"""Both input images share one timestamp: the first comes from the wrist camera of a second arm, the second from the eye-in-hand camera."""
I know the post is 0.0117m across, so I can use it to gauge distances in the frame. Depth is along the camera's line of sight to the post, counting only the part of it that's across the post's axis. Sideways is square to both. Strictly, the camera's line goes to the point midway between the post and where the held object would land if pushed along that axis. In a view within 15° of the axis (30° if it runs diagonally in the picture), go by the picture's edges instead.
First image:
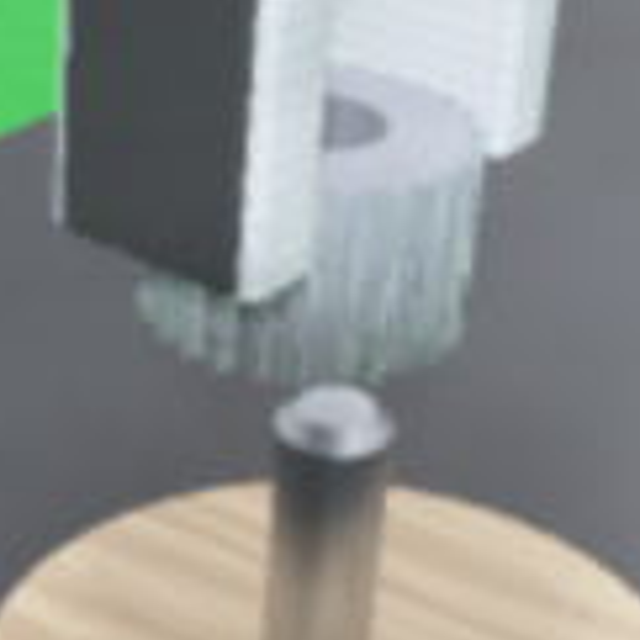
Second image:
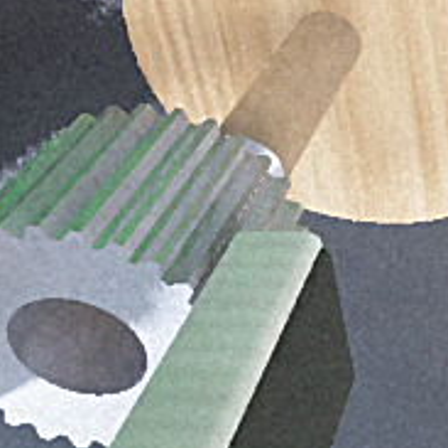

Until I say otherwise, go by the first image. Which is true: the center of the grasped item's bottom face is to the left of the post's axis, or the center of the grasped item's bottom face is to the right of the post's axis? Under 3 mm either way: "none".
left
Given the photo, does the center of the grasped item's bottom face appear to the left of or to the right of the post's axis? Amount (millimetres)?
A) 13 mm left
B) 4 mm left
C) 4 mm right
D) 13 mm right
B
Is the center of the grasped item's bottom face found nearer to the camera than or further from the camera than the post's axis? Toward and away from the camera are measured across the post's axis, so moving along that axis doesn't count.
further
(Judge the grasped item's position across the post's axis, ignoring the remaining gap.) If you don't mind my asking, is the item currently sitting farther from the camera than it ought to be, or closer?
farther
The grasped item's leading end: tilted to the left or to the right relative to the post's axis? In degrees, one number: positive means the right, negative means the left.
-0.3
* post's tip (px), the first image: [336, 406]
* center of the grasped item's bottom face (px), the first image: [300, 304]
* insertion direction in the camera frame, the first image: [-0.09, 0.90, 0.42]
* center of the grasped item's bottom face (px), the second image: [174, 213]
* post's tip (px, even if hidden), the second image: [234, 181]
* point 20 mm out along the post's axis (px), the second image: [155, 300]
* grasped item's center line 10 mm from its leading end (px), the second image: [128, 277]
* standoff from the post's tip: 11 mm
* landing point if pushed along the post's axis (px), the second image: [215, 156]
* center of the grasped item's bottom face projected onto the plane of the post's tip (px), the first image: [293, 398]
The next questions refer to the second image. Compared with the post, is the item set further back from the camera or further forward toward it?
Further forward
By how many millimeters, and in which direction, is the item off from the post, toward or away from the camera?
2 mm toward the camera
